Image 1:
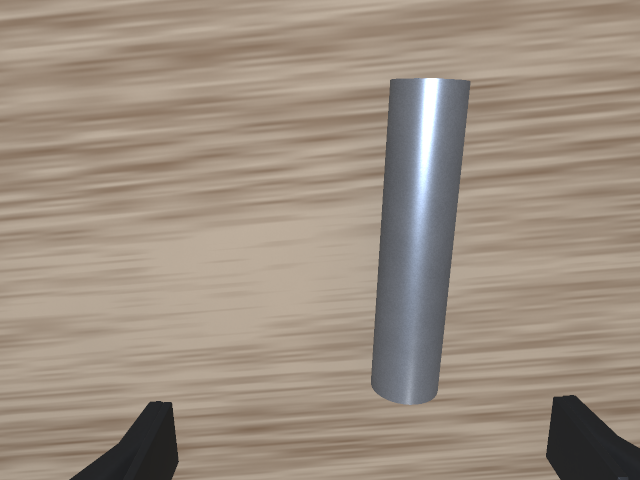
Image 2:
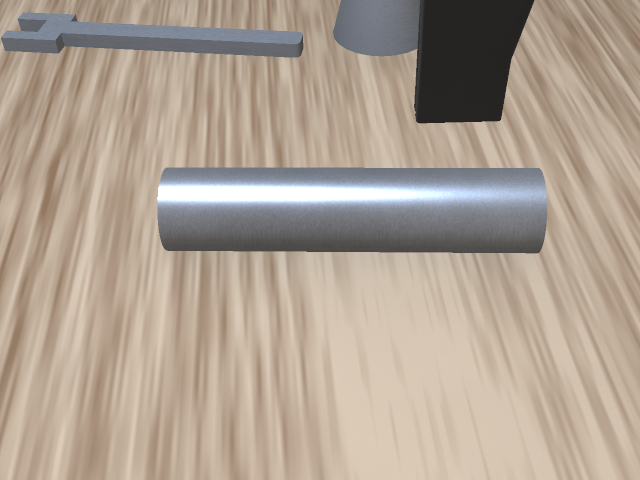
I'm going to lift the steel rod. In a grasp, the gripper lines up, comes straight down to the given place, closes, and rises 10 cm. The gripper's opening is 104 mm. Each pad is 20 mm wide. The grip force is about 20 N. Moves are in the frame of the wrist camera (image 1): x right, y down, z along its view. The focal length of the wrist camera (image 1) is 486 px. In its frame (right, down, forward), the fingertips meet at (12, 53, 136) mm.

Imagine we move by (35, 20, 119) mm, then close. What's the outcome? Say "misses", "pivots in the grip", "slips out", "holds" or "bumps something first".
pivots in the grip

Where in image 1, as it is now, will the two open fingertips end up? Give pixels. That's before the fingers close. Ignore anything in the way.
(309, 379) and (508, 376)
